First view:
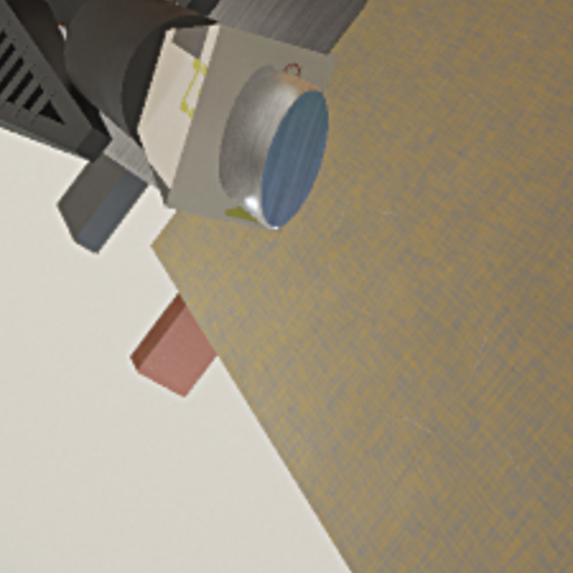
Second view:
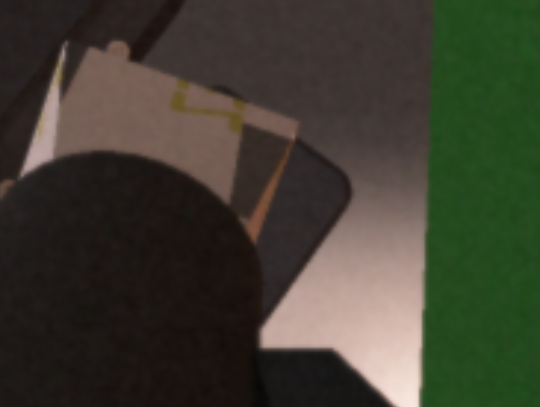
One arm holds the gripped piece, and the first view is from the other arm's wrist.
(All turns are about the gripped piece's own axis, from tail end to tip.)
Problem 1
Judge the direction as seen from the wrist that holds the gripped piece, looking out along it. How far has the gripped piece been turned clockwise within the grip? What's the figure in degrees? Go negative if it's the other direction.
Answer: 19.0

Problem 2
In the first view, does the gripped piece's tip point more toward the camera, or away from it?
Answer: toward
